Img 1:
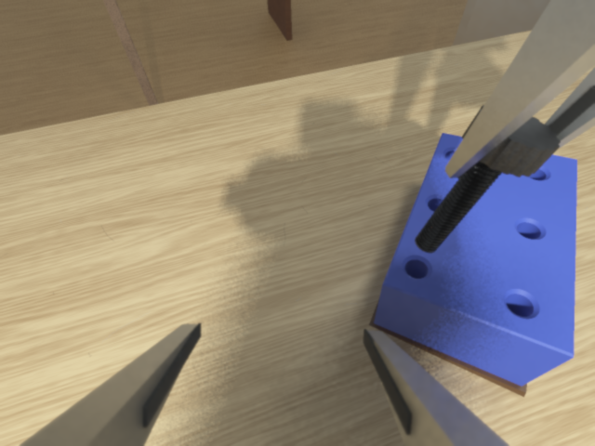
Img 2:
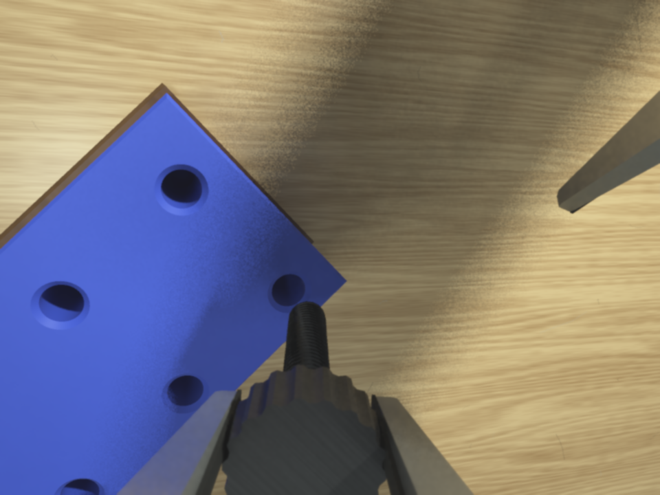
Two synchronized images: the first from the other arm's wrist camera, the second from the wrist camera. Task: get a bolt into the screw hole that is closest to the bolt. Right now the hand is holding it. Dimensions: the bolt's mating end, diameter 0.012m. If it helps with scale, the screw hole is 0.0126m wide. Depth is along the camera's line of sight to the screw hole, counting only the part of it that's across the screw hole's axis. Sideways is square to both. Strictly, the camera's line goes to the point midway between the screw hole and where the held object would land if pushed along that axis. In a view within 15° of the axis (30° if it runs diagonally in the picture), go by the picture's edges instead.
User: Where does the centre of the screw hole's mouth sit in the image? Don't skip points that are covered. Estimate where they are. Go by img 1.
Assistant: (417, 267)
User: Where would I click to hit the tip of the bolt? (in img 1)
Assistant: (425, 244)
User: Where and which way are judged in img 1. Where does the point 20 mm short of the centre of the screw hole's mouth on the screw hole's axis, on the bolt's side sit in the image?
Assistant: (424, 246)
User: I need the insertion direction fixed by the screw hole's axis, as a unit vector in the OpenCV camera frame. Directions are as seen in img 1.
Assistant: [0.09, 0.62, 0.78]
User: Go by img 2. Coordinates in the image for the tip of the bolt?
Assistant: (307, 318)
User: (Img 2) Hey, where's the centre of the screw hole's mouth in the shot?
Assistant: (289, 292)
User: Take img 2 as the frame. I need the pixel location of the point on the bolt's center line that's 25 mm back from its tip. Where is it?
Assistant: (306, 354)
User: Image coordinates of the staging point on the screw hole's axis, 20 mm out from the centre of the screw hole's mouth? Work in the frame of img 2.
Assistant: (305, 315)
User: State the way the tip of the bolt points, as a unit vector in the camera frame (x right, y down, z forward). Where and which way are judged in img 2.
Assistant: [-0.04, -0.24, 0.97]
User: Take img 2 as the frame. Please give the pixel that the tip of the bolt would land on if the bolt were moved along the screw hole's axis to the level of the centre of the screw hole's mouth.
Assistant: (289, 292)
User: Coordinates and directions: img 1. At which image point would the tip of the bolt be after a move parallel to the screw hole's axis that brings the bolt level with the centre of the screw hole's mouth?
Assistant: (417, 267)
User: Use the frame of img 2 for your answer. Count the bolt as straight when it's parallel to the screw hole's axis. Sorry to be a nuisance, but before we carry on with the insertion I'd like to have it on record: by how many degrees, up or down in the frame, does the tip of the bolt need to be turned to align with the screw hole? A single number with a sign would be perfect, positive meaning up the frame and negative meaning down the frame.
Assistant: +3°
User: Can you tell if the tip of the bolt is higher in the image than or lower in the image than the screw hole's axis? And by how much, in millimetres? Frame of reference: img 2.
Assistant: 0.0 mm
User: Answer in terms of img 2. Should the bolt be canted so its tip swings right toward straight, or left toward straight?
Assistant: Left
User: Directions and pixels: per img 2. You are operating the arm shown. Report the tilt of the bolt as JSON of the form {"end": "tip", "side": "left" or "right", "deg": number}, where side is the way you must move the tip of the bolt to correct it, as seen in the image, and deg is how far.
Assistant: {"end": "tip", "side": "left", "deg": 17}
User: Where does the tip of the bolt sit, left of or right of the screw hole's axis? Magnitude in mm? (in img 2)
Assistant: 0.0 mm
